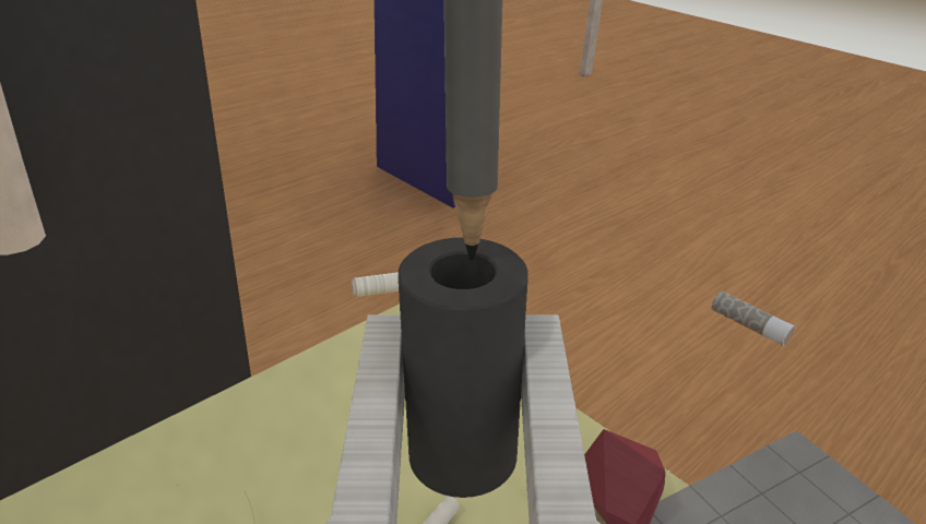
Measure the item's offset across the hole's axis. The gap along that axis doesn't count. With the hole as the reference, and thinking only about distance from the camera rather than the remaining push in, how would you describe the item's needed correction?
Closer to the camera

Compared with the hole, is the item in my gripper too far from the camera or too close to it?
It's too far from the camera.

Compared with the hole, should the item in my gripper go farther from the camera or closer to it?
It should go closer to the camera.

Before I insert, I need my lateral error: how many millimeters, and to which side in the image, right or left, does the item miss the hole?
1.5 mm, right
